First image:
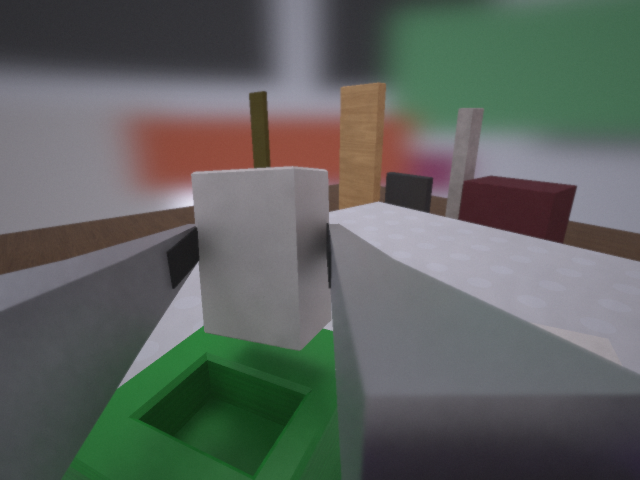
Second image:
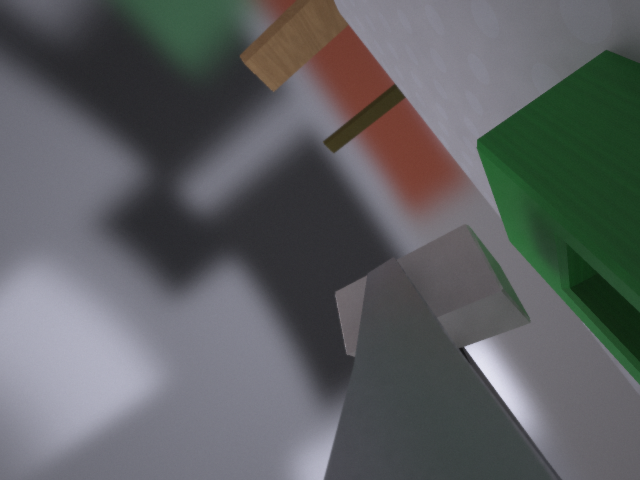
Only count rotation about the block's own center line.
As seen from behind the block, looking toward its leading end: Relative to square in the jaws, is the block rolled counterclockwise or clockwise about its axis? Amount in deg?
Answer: clockwise, 24°
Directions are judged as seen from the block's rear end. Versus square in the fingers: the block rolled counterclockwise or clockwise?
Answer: clockwise
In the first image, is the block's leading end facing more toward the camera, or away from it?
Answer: away
